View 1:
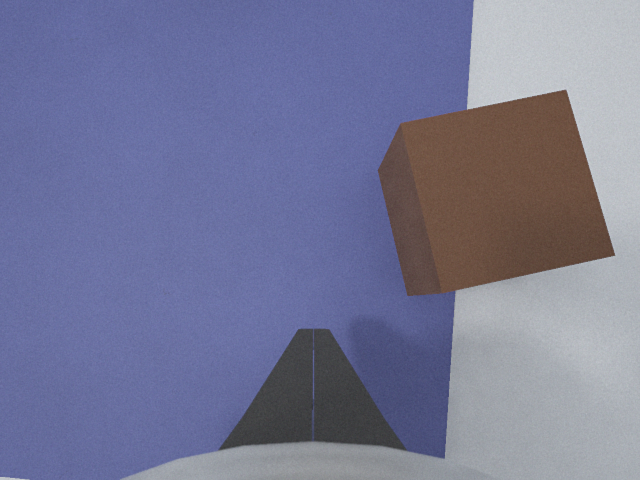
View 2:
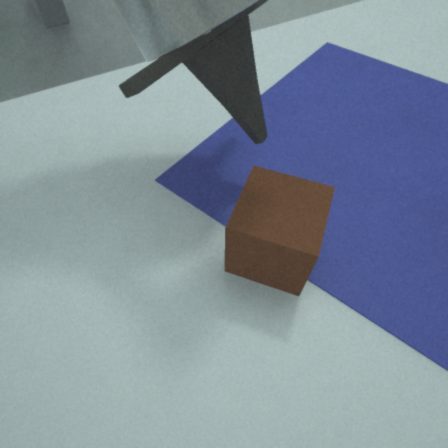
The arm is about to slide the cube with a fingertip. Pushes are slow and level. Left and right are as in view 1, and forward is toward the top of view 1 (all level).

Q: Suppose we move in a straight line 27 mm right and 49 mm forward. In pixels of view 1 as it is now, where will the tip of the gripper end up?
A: [416, 150]

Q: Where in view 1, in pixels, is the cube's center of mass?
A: [476, 205]

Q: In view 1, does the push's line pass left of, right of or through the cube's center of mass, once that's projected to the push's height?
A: Left of it

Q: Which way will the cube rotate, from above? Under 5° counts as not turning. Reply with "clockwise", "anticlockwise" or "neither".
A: clockwise

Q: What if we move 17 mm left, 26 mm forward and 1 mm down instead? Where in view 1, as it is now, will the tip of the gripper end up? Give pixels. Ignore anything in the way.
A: [248, 232]
